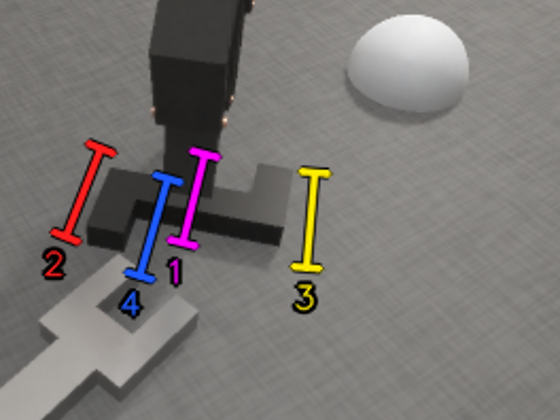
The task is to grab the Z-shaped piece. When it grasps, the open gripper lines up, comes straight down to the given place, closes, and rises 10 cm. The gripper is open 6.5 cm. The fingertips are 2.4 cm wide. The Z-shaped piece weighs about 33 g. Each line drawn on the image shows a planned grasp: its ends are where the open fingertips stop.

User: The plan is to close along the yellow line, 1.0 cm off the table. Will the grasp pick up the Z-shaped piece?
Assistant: No
